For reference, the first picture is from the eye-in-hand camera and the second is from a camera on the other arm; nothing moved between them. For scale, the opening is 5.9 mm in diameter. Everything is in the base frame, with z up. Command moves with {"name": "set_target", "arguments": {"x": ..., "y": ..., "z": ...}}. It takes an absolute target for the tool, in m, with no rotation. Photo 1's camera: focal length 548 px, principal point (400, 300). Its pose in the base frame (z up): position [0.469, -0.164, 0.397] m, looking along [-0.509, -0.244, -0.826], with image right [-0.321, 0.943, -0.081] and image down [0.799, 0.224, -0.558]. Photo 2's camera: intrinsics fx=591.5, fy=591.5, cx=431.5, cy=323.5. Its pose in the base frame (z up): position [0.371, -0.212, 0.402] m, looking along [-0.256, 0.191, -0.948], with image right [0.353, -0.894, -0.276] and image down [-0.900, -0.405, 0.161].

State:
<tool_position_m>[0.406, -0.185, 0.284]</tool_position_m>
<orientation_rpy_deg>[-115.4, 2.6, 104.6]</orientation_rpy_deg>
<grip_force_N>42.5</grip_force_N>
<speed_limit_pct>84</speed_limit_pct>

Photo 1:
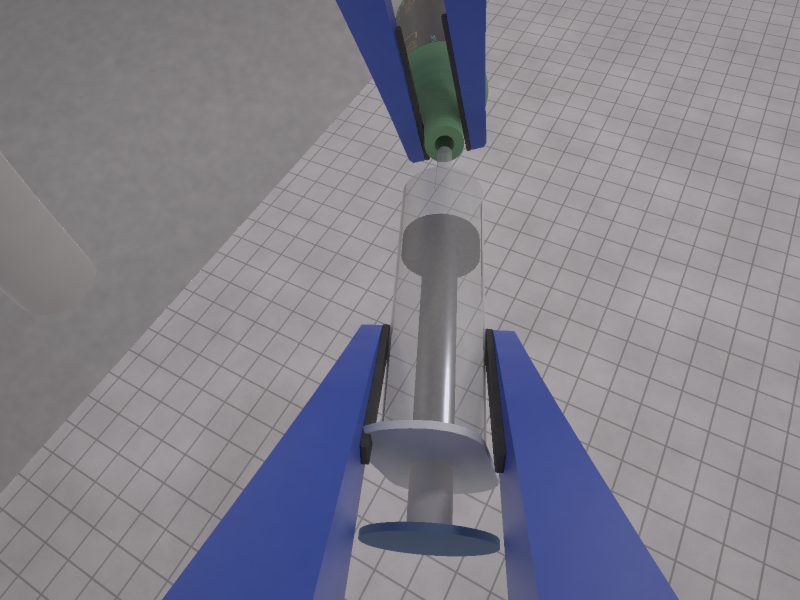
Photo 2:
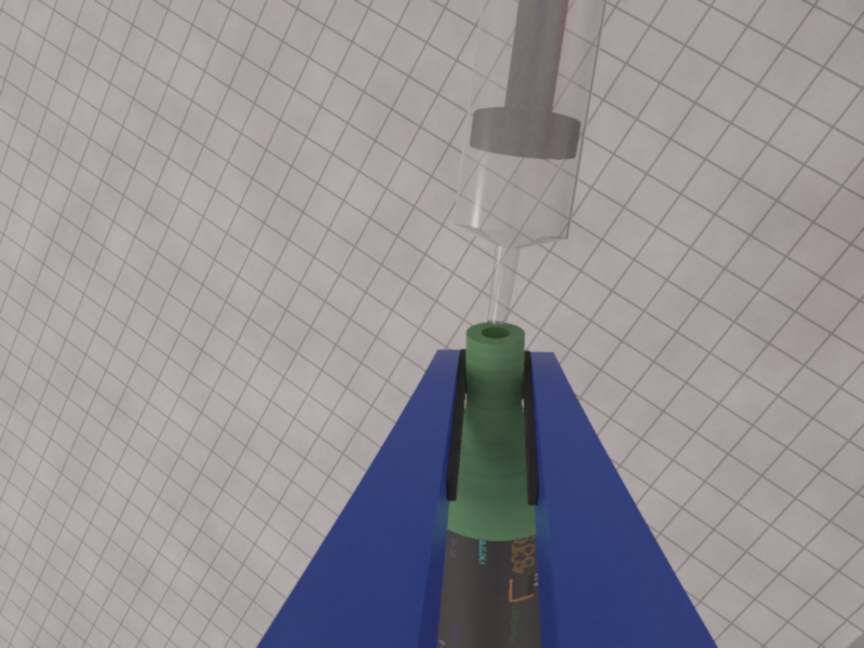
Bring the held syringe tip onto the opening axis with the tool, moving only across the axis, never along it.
{"name": "set_target", "arguments": {"x": 0.406, "y": -0.185, "z": 0.285}}
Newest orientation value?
[-115.4, 2.6, 104.6]
